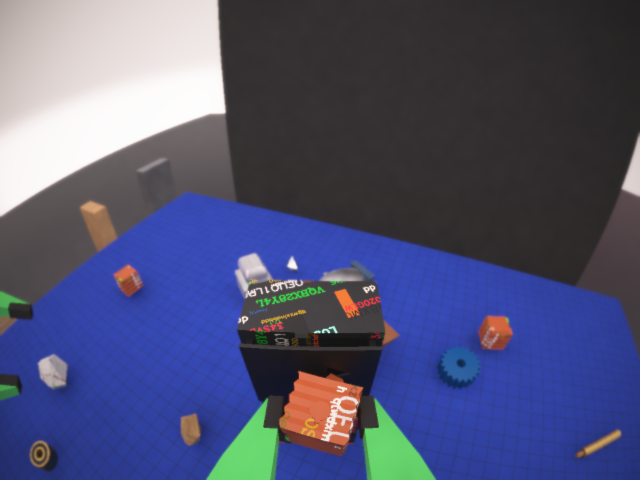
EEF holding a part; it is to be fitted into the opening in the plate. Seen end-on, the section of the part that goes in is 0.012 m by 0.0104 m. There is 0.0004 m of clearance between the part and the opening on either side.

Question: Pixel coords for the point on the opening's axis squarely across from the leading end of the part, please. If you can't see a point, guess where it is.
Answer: [334, 375]

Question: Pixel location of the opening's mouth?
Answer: [334, 374]

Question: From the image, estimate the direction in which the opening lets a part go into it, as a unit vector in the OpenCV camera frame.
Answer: [0.01, -0.58, 0.81]

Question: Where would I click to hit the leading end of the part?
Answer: [334, 377]

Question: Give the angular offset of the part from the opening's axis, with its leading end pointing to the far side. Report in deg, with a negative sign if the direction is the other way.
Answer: -4

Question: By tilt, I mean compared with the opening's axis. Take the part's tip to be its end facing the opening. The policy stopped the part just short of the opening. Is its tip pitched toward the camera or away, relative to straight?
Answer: Its tip is pitched toward the camera.

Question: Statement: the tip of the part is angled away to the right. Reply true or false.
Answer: true

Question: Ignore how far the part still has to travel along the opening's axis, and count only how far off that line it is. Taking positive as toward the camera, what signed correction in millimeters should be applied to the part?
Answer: +1.6 mm

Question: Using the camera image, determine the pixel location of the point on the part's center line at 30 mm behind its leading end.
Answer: [315, 434]

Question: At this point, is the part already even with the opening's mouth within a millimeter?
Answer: Yes

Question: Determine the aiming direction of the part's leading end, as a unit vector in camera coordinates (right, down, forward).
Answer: [0.29, -0.62, 0.73]

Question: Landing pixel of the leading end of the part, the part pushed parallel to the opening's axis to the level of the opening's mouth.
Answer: [334, 375]

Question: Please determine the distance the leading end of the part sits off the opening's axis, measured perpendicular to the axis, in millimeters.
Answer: 1.6 mm
